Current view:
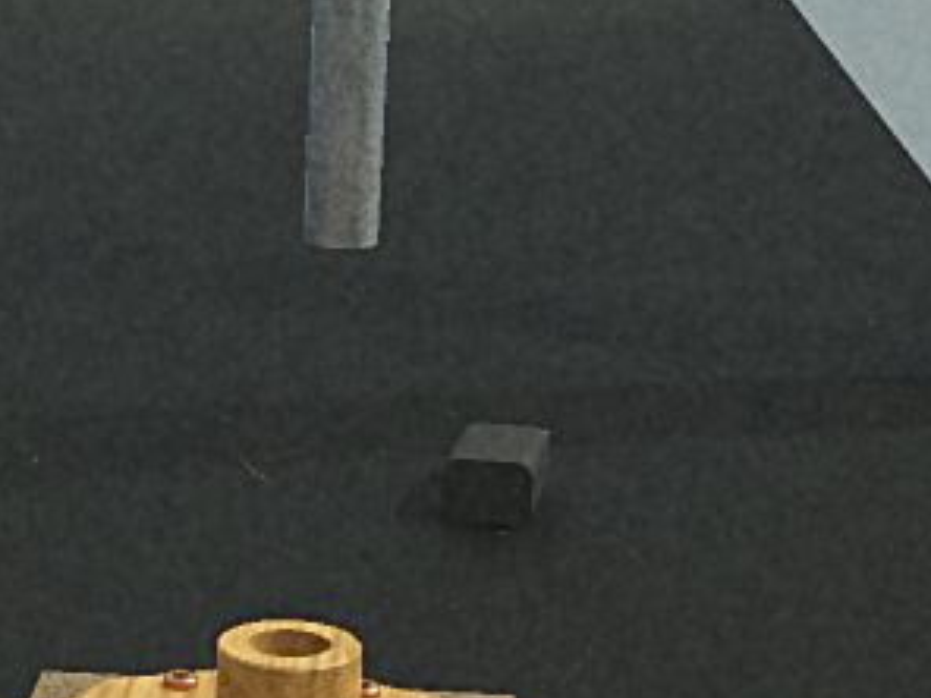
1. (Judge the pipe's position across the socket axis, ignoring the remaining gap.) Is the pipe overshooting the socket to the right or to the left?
right

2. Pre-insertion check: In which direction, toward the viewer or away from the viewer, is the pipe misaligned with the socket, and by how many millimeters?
Away from the viewer, 7.4 mm
